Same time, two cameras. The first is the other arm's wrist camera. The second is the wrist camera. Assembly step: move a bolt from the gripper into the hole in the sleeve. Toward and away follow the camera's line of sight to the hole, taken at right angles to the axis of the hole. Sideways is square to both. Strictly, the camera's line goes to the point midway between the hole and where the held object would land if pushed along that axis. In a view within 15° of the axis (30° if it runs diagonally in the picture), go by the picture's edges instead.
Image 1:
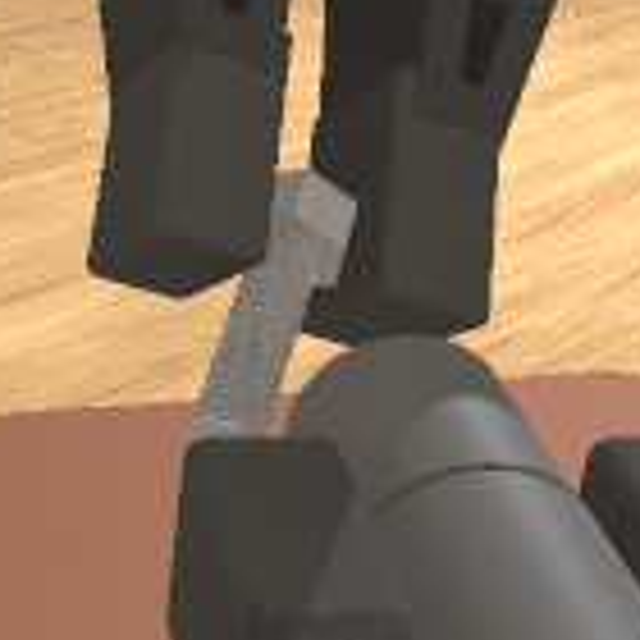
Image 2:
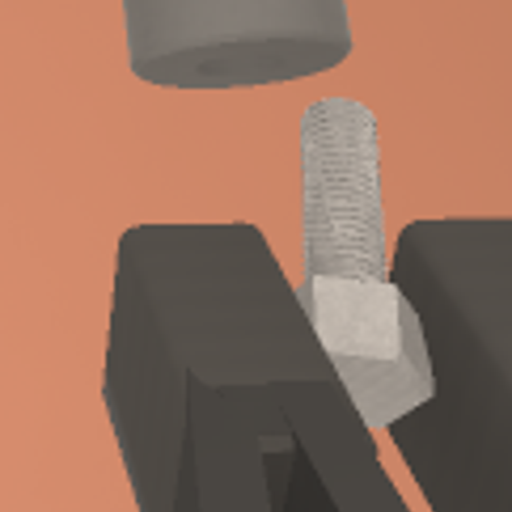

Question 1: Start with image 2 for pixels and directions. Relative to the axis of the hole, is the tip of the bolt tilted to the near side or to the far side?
Far side
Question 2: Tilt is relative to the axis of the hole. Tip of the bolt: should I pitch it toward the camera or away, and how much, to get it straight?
Toward, 34°
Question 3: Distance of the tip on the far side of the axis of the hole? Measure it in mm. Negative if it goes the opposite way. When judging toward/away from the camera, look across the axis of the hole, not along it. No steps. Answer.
+8.8
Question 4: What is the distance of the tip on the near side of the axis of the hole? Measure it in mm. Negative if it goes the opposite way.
-8.8
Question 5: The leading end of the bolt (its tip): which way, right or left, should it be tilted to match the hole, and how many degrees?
Left, 5°
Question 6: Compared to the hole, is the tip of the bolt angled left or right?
Right.
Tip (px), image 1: (223, 442)
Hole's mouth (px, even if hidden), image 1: (393, 424)
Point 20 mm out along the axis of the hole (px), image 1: (307, 265)
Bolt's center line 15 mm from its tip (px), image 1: (279, 272)
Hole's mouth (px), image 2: (239, 65)
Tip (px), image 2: (337, 121)
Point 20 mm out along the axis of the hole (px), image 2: (282, 380)
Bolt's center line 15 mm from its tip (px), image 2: (346, 294)
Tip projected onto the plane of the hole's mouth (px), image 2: (332, 84)
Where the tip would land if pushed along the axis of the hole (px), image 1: (232, 467)
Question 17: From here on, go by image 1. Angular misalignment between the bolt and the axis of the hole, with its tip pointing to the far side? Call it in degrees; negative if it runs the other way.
+11
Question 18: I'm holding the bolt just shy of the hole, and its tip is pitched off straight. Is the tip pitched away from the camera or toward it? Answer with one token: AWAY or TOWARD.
AWAY
